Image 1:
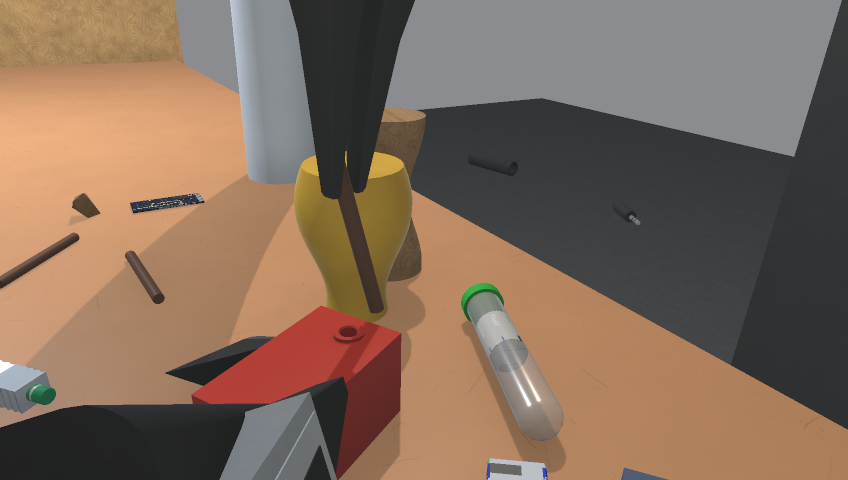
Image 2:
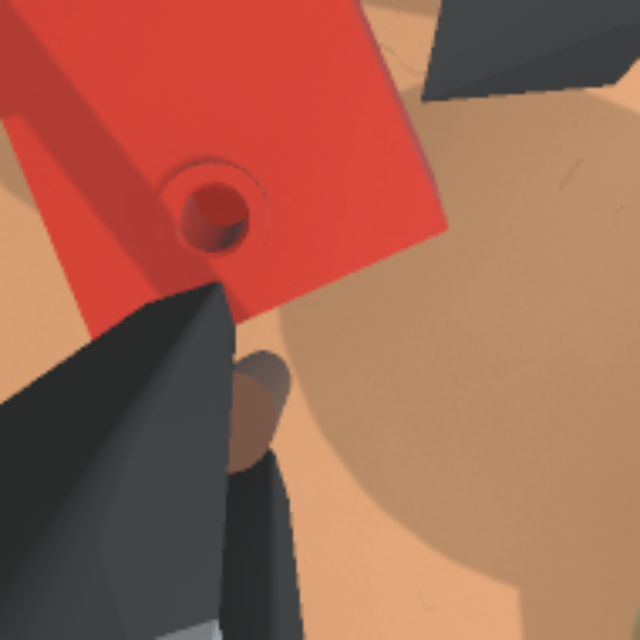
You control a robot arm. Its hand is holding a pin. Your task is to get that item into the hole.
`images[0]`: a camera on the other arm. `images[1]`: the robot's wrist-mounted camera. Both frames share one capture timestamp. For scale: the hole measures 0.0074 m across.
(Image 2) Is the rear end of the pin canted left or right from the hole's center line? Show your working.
Tip at (261, 381)
50 mm back along its center line: (241, 406)
If it were straight, that would be at (222, 559)
The difference has a component of 16.8 px right
At about 12.47 px/mm, that's 16.8 / 12.47 = 1.3 mm
Its rear end leans asin(1.3 / 50) = 1° that way, so its tip points left
Answer: Right
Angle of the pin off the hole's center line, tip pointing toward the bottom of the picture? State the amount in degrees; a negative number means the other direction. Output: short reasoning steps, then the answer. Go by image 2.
Tip at (261, 381)
50 mm back along its center line: (241, 406)
If it were straight, that would be at (222, 559)
The difference has a component of 147.1 px toward the top of the picture
At about 12.81 px/mm, that's 147.1 / 12.81 = 11.5 mm
Its rear end leans asin(11.5 / 50) = 13° that way, so its tip points toward the bottom of the picture
Answer: 13
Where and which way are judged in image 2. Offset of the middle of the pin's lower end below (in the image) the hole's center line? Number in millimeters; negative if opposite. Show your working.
Tip at (261, 381), hole at (211, 220)
Gap along the axis ≈ 1.7 mm
Pushed straight in, it lands at (262, 377)
Its miss has a component of 158.0 px toward the bottom of the picture
Scale that way ≈ 9.12 px/mm
Offset = 158.0 / 9.12 = 17.3 mm
Answer: 17.3
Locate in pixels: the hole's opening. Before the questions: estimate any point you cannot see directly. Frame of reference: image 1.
(348, 331)
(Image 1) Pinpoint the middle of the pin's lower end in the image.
(376, 308)
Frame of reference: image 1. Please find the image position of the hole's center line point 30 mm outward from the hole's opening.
(346, 265)
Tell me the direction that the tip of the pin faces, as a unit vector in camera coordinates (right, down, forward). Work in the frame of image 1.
[0.17, 0.84, 0.51]
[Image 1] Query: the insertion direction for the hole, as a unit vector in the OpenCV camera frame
[-0.03, 0.91, 0.41]
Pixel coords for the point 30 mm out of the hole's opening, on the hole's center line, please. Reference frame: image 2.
(181, 278)
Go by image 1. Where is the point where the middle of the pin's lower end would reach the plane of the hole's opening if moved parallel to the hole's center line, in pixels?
(376, 312)
